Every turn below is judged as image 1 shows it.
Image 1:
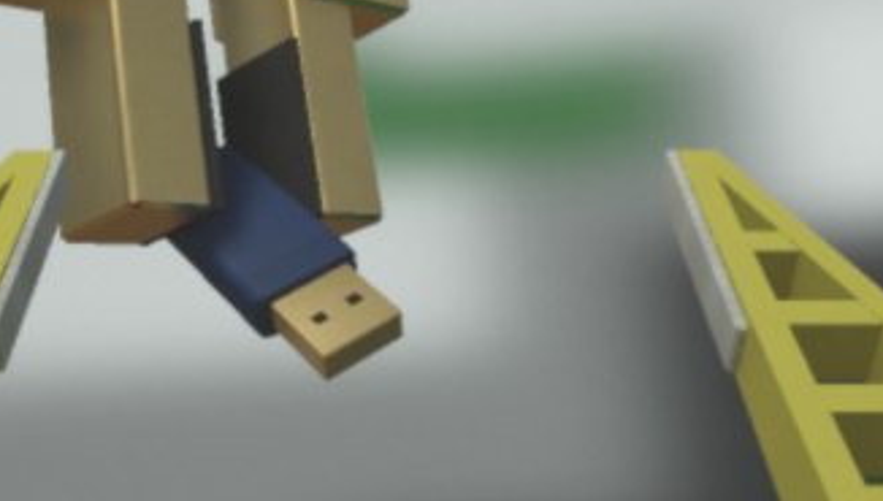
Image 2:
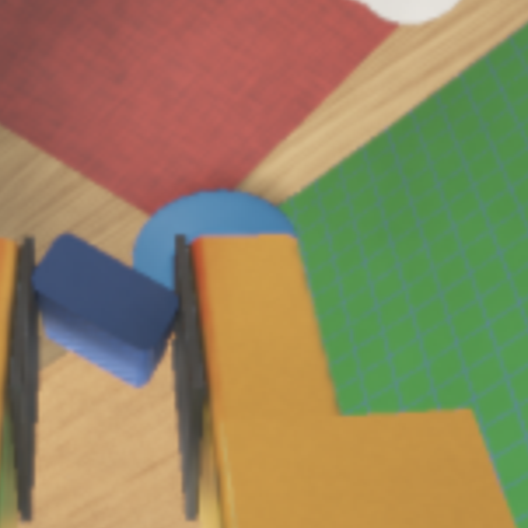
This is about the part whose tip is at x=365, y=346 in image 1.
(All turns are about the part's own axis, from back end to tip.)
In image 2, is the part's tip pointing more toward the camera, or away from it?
Away
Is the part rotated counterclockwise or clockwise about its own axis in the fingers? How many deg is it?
Counterclockwise, 31.1°
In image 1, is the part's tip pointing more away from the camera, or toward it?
Toward
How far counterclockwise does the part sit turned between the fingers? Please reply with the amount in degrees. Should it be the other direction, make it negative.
+31.1
